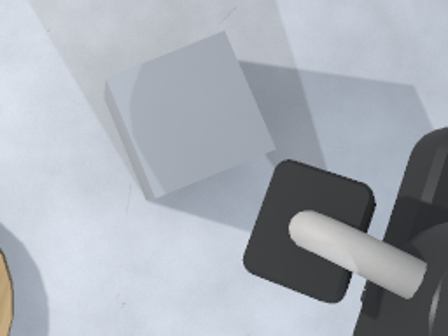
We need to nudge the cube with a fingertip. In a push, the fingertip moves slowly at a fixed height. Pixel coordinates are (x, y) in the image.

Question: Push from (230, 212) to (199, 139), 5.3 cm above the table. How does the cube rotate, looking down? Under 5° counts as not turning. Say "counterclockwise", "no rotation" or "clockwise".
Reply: no rotation
